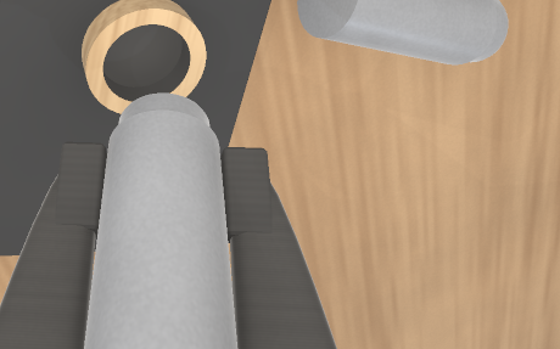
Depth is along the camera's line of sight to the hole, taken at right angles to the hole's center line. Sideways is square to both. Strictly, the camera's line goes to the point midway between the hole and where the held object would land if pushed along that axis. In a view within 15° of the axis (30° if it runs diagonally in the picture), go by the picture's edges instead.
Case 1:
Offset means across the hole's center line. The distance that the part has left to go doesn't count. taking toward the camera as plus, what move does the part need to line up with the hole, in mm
+5.8 mm
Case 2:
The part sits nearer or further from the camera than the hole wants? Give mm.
Further, 5.8 mm.
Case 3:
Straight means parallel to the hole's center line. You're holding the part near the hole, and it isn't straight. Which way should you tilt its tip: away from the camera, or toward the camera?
away
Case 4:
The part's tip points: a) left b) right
b
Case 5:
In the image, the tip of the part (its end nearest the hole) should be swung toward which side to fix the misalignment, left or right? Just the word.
left
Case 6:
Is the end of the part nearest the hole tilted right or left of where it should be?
right
